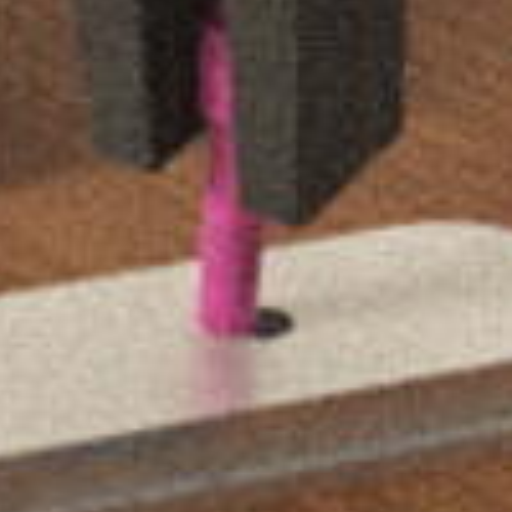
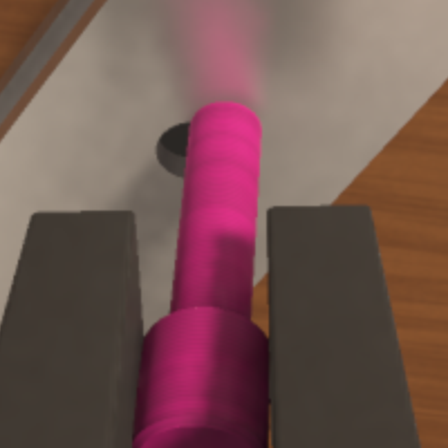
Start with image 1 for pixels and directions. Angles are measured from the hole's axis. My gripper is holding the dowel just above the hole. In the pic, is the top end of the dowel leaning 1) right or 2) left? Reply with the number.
1
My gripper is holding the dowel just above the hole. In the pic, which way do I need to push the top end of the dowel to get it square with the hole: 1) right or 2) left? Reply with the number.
2
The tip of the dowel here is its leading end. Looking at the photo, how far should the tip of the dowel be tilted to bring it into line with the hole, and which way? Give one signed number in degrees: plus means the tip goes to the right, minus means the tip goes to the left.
4°
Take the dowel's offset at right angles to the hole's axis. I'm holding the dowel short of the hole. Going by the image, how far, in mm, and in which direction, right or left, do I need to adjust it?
3.7 mm, right
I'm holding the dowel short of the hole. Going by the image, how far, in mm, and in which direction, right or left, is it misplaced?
3.7 mm, left
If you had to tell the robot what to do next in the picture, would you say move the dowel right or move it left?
I'd say move it right.
